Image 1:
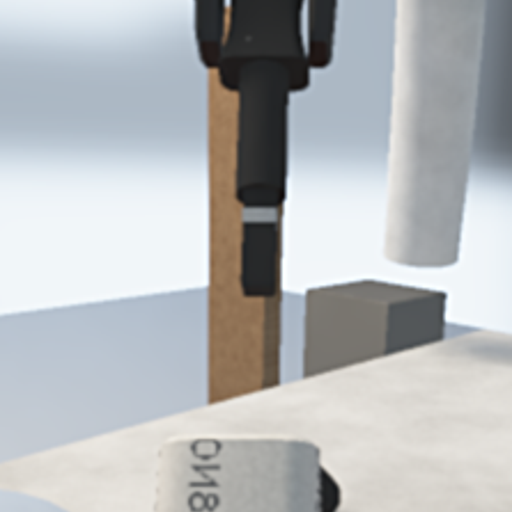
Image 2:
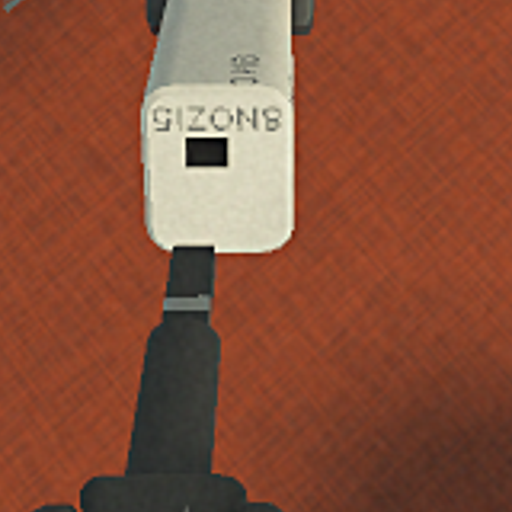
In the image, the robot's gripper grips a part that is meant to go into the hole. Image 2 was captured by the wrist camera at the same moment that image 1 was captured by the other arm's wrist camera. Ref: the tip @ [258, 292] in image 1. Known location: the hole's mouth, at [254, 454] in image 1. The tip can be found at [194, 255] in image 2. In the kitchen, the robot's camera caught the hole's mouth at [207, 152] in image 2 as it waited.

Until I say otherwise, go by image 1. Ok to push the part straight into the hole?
Yes. It's lined up and straight, so push it straight in.
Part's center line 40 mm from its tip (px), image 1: [266, 16]
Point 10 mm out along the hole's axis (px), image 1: [256, 368]
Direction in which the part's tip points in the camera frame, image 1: [0.00, 0.95, -0.32]
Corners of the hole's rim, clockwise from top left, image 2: [185, 138], [227, 137], [228, 166], [186, 166]
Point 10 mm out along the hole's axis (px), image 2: [201, 201]
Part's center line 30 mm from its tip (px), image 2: [165, 502]
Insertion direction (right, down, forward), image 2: [0.00, -0.35, 0.94]
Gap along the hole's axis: 19.5 mm
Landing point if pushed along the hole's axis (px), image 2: [207, 152]
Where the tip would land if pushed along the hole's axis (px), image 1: [254, 454]
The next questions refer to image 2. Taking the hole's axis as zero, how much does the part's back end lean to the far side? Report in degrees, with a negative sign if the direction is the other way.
0
